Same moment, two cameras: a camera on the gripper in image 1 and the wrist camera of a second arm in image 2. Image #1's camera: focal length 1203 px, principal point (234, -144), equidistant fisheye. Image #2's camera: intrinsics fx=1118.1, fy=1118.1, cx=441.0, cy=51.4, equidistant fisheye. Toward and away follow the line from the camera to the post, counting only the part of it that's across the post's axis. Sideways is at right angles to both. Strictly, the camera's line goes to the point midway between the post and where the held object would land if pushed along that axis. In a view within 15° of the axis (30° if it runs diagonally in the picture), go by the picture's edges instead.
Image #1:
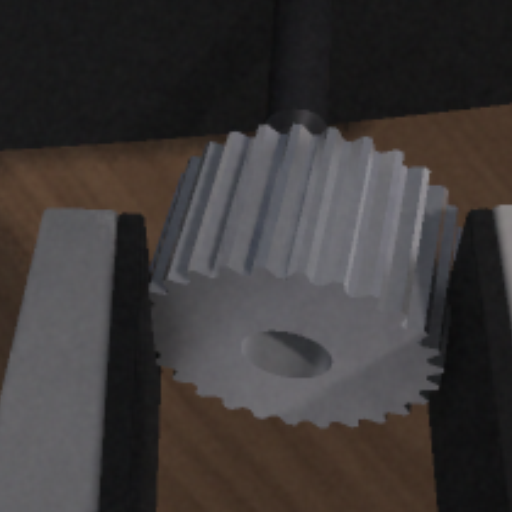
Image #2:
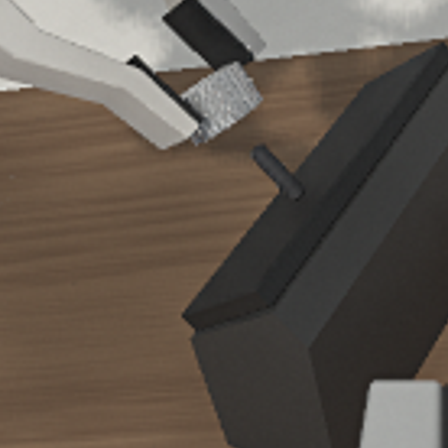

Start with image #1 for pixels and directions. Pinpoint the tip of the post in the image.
(295, 138)
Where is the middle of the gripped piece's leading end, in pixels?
(317, 218)
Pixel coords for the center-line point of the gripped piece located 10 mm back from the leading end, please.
(291, 332)
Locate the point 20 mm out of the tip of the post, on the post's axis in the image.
(282, 353)
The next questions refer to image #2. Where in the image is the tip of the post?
(255, 148)
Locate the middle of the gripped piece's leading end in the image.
(228, 121)
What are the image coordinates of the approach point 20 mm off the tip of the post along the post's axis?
(204, 92)
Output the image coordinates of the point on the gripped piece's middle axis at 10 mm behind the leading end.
(207, 88)
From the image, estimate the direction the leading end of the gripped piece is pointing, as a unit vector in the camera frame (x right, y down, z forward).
[0.53, 0.83, 0.17]
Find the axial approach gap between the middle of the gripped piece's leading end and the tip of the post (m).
0.0108
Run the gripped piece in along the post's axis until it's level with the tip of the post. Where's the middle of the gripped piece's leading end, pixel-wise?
(256, 151)
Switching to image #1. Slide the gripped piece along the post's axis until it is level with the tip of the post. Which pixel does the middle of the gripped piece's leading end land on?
(322, 106)
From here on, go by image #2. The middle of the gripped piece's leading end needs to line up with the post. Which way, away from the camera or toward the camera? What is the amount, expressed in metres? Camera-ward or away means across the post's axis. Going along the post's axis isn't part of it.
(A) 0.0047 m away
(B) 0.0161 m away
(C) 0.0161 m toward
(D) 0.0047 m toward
A
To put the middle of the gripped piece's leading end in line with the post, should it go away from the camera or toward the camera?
Away
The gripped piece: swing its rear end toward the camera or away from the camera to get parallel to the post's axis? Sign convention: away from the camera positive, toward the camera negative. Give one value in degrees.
-1
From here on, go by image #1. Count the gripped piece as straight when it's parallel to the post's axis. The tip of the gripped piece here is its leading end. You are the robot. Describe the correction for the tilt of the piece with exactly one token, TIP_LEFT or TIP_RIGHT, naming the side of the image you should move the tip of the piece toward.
TIP_LEFT
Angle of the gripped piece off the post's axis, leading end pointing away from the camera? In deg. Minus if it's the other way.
+2
